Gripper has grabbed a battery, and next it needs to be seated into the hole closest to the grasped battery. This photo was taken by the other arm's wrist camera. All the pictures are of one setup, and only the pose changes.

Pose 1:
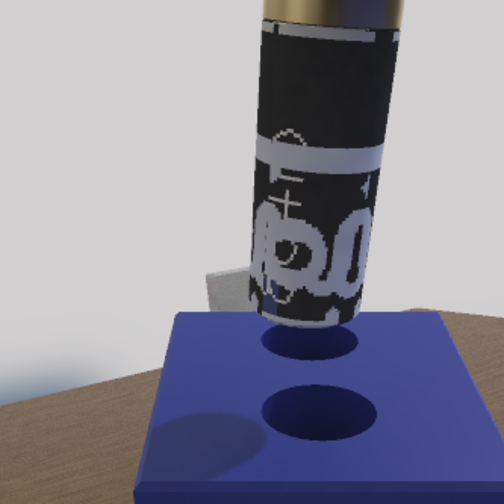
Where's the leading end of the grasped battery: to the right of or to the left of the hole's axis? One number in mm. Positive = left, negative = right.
2

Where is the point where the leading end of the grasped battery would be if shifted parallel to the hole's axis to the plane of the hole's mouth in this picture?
x=300, y=397

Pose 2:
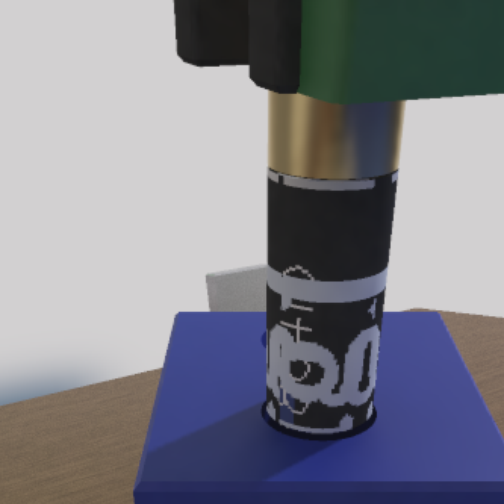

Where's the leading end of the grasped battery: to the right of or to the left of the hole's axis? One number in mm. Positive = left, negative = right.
0

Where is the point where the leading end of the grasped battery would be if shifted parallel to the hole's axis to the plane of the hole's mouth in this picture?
x=318, y=411

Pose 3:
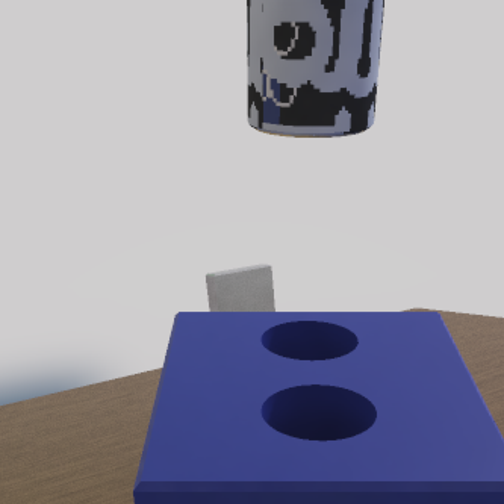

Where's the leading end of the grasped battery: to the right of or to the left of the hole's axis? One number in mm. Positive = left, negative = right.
2

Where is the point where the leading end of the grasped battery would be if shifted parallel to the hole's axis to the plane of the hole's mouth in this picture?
x=300, y=388

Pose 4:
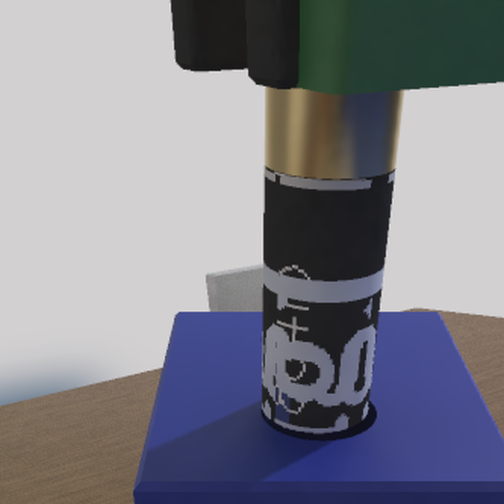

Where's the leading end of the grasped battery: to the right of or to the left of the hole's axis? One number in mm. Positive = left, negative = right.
0

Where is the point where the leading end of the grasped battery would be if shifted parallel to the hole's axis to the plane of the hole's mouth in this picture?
x=314, y=410
